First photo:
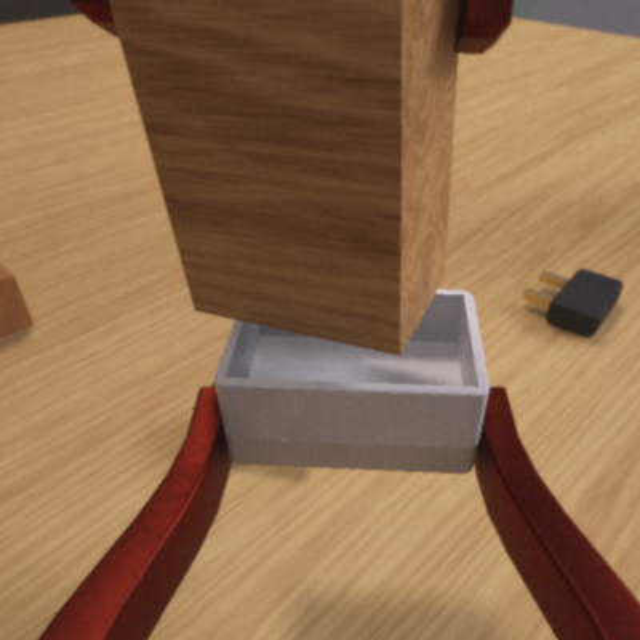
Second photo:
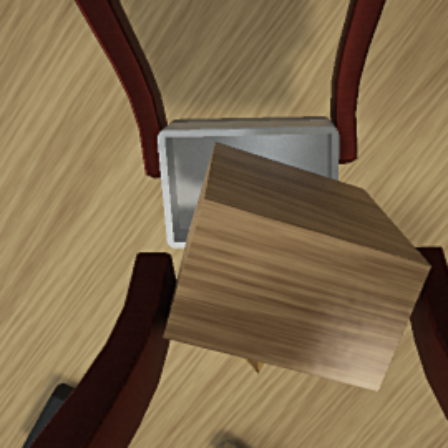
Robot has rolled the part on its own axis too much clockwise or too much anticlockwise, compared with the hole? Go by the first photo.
clockwise
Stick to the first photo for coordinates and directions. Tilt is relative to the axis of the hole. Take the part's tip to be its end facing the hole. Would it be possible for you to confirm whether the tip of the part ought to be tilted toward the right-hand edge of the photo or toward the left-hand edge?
It ought to be tilted toward the left-hand edge.
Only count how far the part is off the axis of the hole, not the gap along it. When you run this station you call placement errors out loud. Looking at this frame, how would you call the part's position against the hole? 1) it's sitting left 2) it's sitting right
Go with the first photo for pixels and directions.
1
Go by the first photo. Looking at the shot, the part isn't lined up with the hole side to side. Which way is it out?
Left
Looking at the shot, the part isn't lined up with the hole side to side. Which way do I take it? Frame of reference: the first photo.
Right
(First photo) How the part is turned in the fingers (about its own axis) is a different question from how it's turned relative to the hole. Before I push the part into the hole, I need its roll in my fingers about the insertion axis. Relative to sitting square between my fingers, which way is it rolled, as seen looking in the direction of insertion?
Clockwise
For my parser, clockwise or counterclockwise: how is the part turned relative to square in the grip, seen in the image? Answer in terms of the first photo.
clockwise
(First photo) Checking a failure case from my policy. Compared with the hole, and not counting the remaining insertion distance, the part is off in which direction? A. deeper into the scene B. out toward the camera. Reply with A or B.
A
